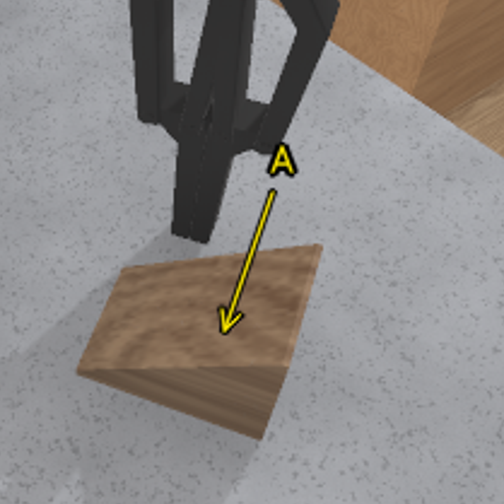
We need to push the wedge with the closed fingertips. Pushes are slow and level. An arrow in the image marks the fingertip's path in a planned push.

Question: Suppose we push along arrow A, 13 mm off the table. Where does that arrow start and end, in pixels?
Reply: From [272, 191] to [224, 330]

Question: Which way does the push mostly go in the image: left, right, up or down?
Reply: down

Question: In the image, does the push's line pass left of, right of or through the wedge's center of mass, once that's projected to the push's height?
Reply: Through it

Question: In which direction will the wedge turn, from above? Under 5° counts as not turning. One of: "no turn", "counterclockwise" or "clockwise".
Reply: no turn
